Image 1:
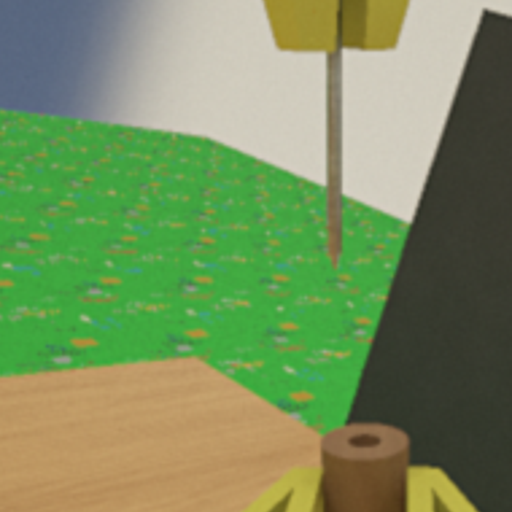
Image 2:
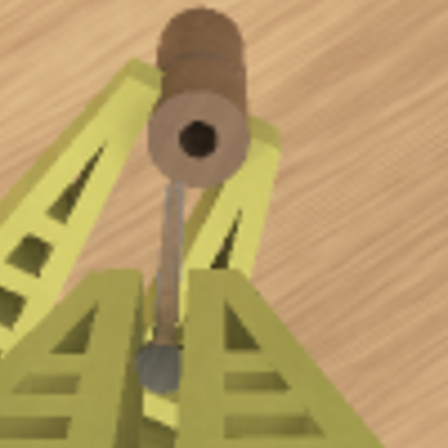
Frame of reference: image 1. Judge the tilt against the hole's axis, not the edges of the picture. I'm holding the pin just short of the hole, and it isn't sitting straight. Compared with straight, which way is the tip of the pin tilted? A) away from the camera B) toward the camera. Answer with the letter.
A

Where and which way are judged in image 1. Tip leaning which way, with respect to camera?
Away from the camera.

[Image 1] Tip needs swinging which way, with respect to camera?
Toward the camera.

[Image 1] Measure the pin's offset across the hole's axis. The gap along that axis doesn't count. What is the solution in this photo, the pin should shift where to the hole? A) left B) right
B

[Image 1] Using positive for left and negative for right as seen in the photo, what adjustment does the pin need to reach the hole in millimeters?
-3 mm

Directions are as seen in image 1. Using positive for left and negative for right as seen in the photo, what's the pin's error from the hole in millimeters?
+3 mm

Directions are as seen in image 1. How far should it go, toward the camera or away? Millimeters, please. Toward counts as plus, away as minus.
+3 mm
